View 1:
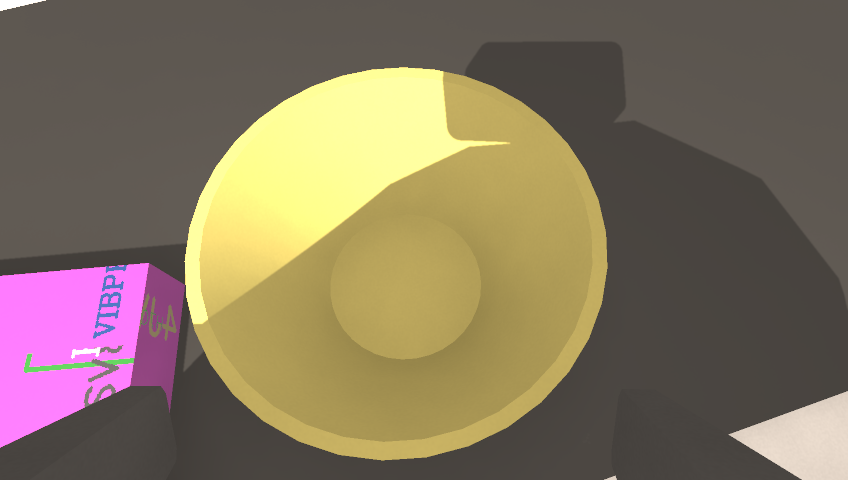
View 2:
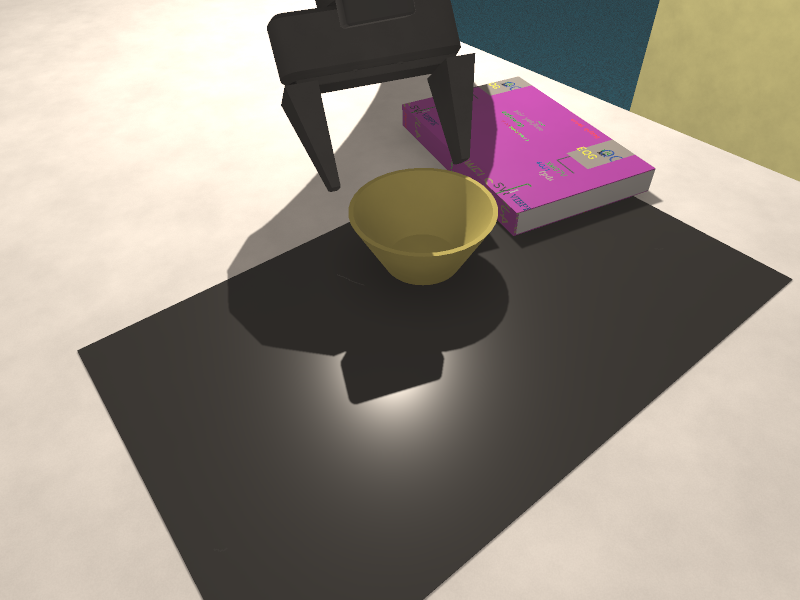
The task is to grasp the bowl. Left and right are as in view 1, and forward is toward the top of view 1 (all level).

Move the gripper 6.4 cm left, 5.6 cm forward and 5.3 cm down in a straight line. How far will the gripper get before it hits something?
About 1.2 cm
